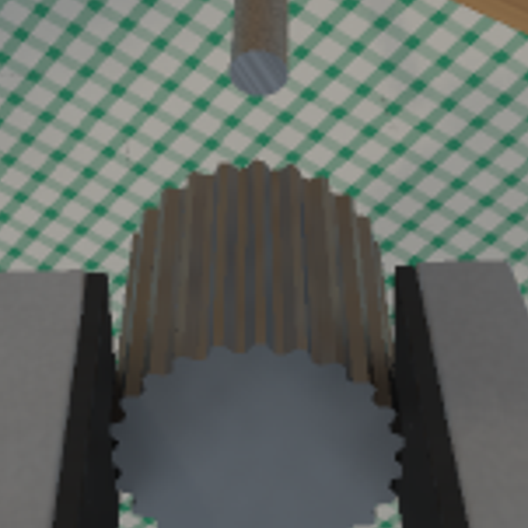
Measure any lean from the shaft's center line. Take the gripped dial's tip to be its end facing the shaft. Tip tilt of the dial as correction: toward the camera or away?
As correction, the tip should be tilted 5.6° toward the camera.
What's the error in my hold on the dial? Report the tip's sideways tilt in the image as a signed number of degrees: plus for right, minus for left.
-1.8°
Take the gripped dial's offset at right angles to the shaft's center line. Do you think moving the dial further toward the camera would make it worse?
No
